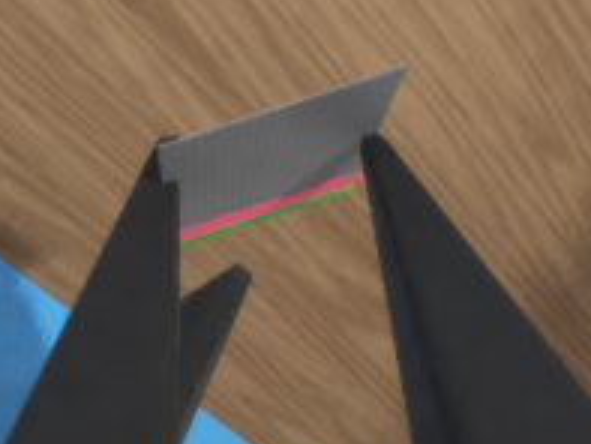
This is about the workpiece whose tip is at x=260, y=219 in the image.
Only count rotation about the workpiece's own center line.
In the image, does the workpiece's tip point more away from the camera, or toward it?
away
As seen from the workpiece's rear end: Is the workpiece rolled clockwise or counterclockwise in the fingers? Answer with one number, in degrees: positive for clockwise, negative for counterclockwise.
-18
